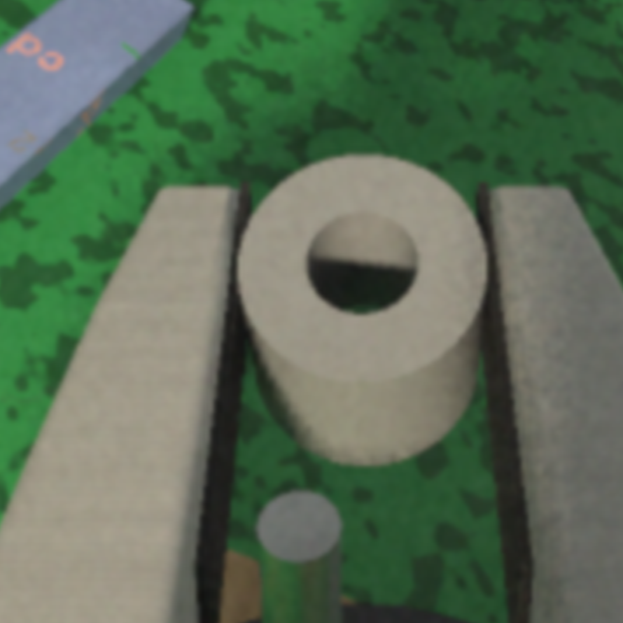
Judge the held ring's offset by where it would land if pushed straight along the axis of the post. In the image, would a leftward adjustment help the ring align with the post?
Yes
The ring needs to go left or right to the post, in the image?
Left
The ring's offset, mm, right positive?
5.2 mm
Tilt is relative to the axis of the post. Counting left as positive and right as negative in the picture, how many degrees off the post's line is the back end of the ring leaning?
2°
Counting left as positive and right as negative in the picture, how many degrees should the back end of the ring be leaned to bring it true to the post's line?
-2°
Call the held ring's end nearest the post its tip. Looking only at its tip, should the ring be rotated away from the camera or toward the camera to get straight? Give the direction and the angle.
Toward the camera, 20°
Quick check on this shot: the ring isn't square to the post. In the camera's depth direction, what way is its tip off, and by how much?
Away from the camera, 20°
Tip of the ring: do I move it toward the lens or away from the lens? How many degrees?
Toward the lens, 20°
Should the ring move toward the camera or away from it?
toward
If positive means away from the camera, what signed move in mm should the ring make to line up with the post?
-1.8 mm
